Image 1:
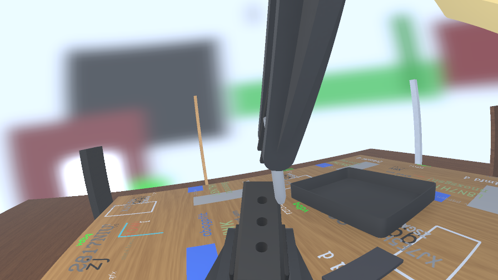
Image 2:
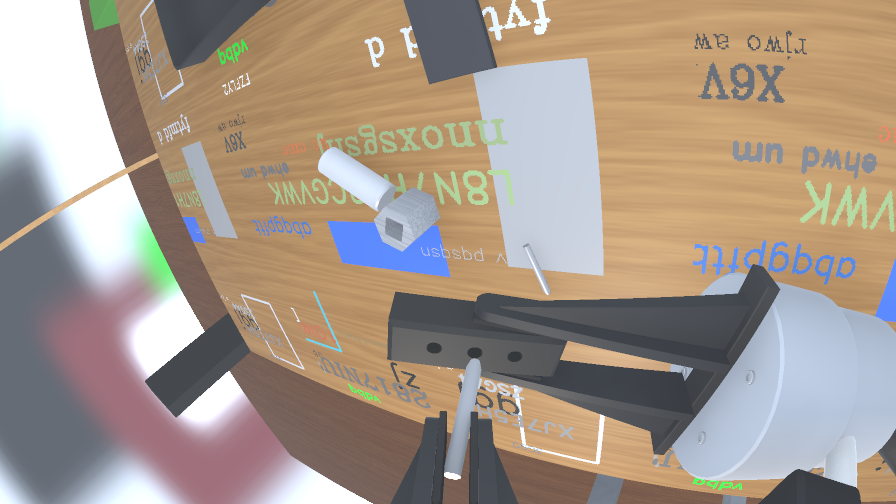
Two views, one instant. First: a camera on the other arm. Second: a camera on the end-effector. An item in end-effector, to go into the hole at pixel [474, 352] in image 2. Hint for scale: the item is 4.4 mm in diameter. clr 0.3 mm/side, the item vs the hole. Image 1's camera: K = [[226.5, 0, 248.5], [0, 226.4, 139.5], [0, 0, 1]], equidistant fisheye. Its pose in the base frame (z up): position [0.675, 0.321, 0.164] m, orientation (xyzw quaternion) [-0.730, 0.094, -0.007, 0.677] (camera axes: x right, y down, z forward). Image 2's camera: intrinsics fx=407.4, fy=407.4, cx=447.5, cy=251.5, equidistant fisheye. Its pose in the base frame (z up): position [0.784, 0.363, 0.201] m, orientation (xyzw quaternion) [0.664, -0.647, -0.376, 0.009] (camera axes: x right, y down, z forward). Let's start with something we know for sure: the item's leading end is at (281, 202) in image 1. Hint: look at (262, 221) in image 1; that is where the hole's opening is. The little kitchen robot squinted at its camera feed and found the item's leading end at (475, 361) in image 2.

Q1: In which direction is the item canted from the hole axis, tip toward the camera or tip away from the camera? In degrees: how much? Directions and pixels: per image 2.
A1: toward, 7°
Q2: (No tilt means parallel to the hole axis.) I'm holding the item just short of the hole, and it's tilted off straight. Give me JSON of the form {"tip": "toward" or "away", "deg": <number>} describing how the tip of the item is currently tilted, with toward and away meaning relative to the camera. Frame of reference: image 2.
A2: {"tip": "toward", "deg": 7}
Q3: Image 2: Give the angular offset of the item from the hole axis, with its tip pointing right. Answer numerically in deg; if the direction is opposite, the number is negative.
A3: 9
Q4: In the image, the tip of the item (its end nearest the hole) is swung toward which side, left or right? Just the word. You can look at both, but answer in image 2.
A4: right
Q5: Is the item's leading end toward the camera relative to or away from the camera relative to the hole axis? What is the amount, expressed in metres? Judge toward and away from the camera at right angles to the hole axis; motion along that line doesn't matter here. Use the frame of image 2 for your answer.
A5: toward, 0.0079 m
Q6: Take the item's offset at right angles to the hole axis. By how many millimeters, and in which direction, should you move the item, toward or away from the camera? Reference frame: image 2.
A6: 7.9 mm away from the camera
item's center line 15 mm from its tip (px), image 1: (277, 171)
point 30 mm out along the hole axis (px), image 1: (261, 168)
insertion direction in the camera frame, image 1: [0.04, 0.86, 0.51]
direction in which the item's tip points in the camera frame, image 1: [0.17, 0.91, 0.38]
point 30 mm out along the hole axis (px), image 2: (474, 429)
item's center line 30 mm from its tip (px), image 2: (456, 454)
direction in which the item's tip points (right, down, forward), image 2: [0.20, -0.61, 0.77]
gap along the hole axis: 0.0114 m
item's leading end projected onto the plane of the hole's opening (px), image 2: (475, 335)
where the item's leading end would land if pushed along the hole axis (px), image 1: (279, 219)
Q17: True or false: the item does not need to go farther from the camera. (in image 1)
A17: True
